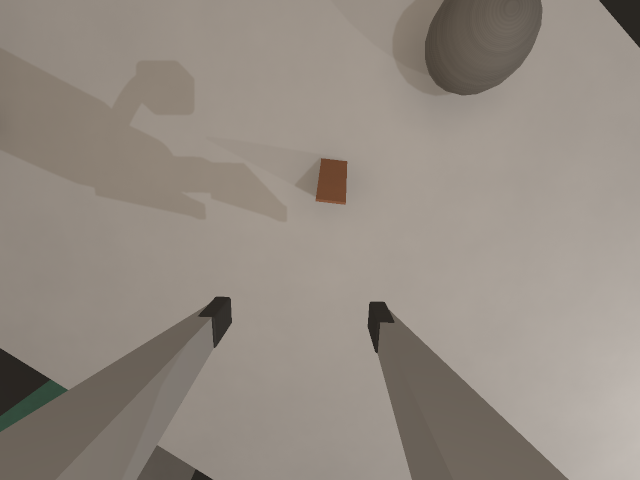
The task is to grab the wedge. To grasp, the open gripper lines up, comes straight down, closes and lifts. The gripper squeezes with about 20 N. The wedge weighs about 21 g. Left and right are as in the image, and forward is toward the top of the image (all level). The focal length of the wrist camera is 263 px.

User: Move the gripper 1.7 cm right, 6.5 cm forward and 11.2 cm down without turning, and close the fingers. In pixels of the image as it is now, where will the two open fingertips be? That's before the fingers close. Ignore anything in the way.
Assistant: (291, 177) and (370, 179)

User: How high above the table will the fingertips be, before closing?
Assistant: 2.8 cm

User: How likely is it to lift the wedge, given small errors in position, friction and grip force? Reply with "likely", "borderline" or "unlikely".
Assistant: likely

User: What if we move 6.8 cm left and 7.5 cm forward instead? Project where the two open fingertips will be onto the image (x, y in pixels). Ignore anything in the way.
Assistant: (62, 149) and (217, 153)

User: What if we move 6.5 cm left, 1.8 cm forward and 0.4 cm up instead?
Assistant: (87, 278) and (230, 282)

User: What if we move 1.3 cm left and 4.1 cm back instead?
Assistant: (213, 382) and (340, 386)

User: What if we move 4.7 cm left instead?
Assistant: (136, 309) and (271, 313)
